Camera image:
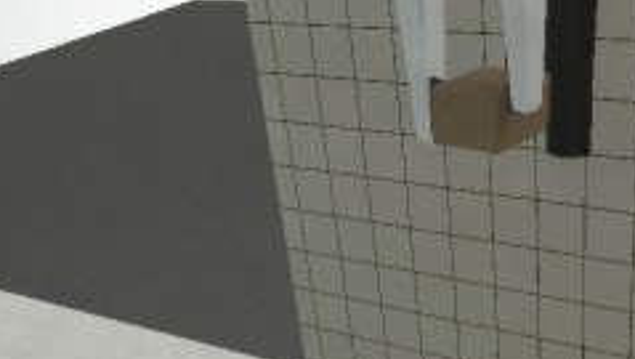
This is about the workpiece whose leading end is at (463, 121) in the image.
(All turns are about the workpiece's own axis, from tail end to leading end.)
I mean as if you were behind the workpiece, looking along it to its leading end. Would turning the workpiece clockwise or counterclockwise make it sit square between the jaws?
clockwise

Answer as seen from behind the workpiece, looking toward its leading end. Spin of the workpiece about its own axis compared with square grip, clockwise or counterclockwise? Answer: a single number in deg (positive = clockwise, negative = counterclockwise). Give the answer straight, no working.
-23

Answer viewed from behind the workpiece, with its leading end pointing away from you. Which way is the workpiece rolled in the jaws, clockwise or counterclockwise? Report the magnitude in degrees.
counterclockwise, 23 degrees
